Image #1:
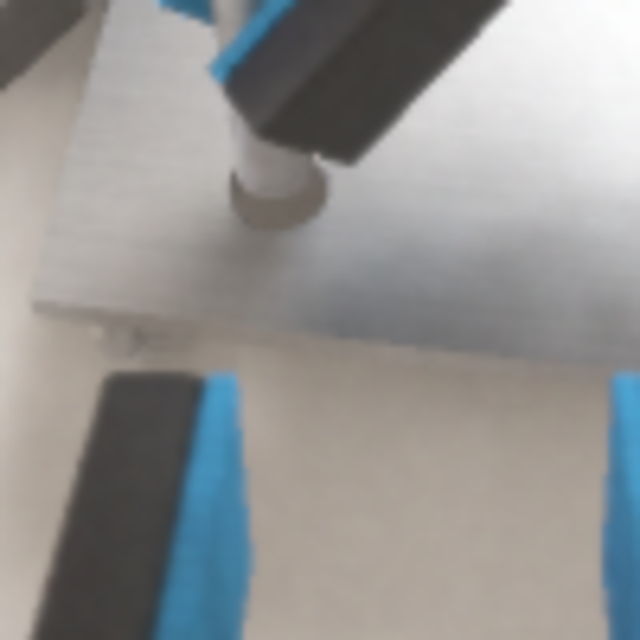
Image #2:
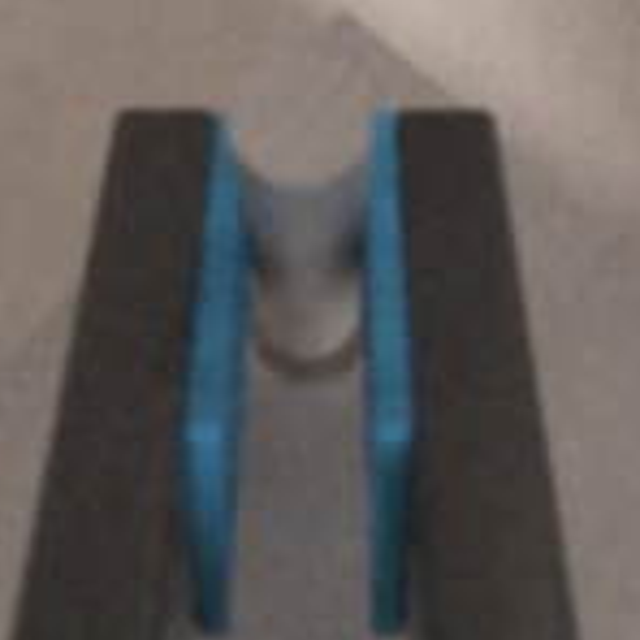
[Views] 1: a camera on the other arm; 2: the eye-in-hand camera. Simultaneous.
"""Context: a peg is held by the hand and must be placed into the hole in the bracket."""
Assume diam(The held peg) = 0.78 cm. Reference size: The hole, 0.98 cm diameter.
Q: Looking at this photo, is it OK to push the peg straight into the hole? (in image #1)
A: Yes. It's lined up and straight, so slide it straight in.
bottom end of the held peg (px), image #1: (275, 166)
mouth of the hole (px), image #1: (279, 186)
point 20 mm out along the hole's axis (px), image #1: (264, 74)
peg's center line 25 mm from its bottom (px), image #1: (257, 14)
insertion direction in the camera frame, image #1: [-0.01, 0.52, 0.85]
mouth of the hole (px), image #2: (307, 320)
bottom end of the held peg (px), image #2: (308, 308)
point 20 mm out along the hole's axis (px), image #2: (304, 258)
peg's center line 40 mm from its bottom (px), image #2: (301, 154)
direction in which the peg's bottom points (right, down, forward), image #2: [0.00, 0.43, 0.90]
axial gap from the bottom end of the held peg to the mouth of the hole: 3.9 mm
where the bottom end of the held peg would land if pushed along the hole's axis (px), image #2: (309, 319)
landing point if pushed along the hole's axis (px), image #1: (277, 186)
